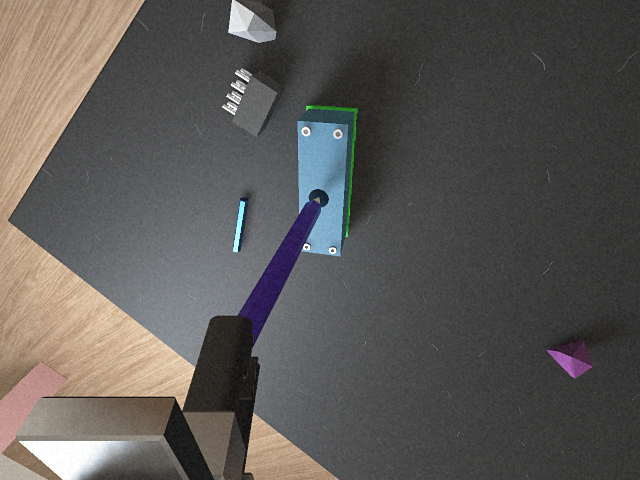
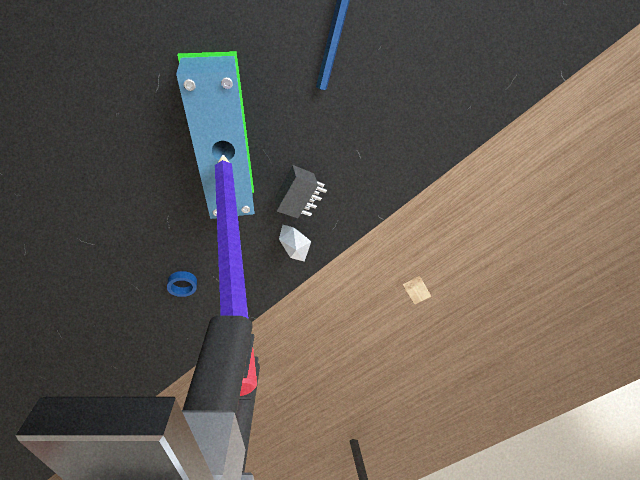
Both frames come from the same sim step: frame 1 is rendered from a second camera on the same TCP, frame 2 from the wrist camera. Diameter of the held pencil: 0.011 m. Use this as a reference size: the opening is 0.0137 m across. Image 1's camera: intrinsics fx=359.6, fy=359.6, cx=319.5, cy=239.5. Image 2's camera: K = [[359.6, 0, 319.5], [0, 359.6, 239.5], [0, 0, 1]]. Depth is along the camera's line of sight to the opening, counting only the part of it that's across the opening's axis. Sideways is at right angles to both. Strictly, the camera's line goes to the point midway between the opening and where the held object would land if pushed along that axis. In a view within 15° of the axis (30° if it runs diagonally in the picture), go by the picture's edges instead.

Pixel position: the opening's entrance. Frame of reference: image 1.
(318, 198)
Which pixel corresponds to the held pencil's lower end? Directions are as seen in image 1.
(318, 198)
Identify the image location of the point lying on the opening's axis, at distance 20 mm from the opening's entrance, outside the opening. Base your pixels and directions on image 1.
(312, 213)
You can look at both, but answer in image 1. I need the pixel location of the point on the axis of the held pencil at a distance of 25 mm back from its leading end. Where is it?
(309, 215)
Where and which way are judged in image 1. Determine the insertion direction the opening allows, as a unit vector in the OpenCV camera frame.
[0.20, -0.55, 0.81]
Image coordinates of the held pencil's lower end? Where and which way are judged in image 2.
(223, 155)
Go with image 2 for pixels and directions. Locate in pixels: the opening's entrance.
(223, 151)
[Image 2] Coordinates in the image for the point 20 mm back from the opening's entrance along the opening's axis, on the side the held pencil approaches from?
(223, 167)
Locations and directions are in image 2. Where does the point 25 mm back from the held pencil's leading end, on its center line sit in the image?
(224, 178)
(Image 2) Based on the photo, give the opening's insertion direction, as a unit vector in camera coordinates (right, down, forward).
[-0.20, -0.65, 0.73]
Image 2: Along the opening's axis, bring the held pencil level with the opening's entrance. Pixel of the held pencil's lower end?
(223, 153)
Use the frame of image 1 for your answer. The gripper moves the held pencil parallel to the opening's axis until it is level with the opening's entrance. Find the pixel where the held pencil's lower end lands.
(319, 196)
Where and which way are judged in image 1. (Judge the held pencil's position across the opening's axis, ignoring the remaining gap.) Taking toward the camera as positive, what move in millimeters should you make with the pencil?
-2 mm
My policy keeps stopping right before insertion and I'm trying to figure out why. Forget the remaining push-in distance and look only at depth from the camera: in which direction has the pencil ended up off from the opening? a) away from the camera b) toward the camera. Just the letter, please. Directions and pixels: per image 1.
b
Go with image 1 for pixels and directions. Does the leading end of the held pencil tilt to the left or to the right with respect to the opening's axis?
right
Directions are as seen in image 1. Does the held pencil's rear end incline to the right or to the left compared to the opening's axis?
left
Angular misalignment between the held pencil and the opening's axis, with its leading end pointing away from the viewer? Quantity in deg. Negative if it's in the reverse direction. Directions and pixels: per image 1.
+1.7
